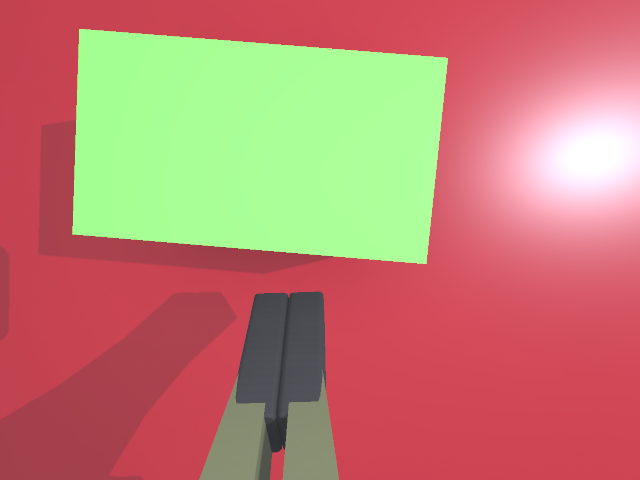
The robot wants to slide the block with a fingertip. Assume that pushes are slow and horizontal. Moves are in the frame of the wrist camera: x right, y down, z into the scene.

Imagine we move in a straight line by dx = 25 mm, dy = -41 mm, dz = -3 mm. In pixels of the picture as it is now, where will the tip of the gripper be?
[387, 153]

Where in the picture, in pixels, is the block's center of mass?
[272, 164]

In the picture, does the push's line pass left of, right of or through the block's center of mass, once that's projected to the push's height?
Right of it

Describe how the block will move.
It slides, and turns counterclockwise by about 35° (seen from above).

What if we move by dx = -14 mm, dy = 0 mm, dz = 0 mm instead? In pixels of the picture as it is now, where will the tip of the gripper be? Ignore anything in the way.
[238, 310]

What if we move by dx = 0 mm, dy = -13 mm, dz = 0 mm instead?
[290, 260]

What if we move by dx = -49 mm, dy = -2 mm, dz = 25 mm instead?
[150, 289]

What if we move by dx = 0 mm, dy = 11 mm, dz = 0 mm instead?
[290, 351]
